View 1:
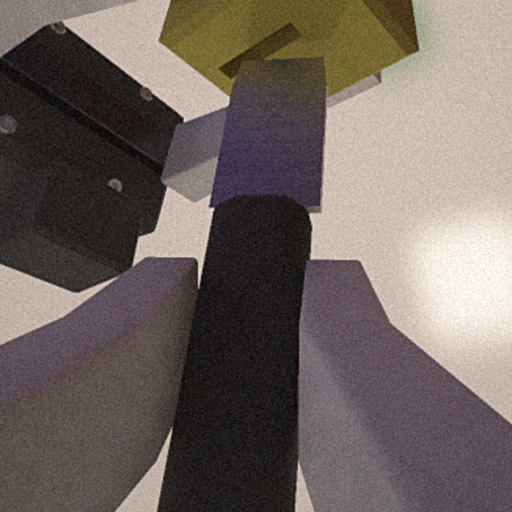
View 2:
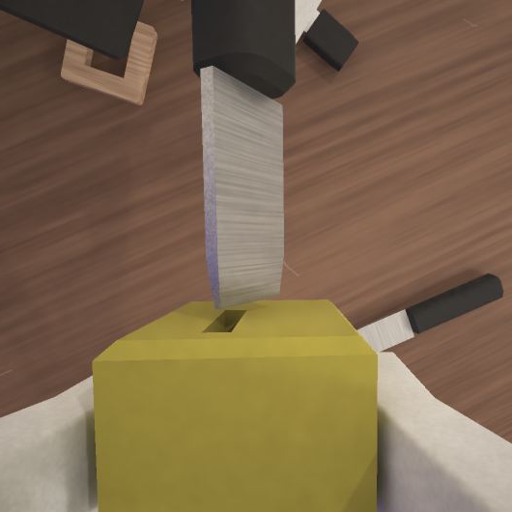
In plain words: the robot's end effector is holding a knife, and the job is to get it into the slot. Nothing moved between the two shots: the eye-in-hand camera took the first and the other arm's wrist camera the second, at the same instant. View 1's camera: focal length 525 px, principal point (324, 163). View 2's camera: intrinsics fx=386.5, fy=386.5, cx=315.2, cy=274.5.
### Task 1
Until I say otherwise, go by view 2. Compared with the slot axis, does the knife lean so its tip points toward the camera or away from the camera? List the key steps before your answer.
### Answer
If it were straight, the knife would be seen about 83° from end-on
It's seen about 81° from end-on
Its tail end leans 83 - 81 = 2° toward the camera, so its tip points away from the camera
=> away

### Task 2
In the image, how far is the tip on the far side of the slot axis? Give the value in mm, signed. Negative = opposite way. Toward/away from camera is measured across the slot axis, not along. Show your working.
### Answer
View 2: tip at (250, 301), slot at (227, 319)
View 1: tip at (283, 60), slot at (258, 52)
Let g be the gap along the axis, d the offset away from view 2's camera, and s the offset to the right in view 2
s ≈ 3.8 mm
In view 2 it looks 2.9 mm out along the axis: 0.99 g + 0.17 d = 2.9
In view 1 it looks 0.9 mm out along the axis: 0.67 g - 0.61 d + 0.42 s = 0.9
Solving: g = 2.3 mm, d = 3.7 mm
=> 3.7

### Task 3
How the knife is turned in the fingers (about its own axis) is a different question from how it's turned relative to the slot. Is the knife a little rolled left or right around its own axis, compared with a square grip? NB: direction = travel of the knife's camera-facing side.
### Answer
right

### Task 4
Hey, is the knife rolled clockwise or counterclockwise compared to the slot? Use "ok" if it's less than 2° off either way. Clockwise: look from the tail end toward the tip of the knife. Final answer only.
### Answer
clockwise

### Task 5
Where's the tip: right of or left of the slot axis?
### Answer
right

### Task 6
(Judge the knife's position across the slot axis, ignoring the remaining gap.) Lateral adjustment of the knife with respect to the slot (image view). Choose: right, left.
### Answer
Left

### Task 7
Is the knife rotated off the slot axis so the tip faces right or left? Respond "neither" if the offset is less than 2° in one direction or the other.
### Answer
neither

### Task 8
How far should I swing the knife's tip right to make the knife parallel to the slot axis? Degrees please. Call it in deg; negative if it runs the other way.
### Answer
0

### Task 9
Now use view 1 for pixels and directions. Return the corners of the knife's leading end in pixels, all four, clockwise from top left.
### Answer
(242, 60), (323, 56), (324, 61), (244, 64)

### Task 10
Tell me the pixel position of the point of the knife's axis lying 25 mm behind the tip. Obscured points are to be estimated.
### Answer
(271, 159)

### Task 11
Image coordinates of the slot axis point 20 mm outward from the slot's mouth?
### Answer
(249, 125)

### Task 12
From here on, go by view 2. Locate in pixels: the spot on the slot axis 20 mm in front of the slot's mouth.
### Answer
(225, 195)

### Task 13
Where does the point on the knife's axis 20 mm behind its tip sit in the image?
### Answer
(248, 184)

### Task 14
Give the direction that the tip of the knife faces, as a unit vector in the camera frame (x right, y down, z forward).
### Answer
[0.00, 1.00, 0.09]

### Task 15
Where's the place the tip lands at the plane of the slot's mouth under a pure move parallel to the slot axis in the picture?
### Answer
(250, 315)

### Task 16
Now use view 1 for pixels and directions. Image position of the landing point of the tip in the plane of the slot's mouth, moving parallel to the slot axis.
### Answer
(284, 53)
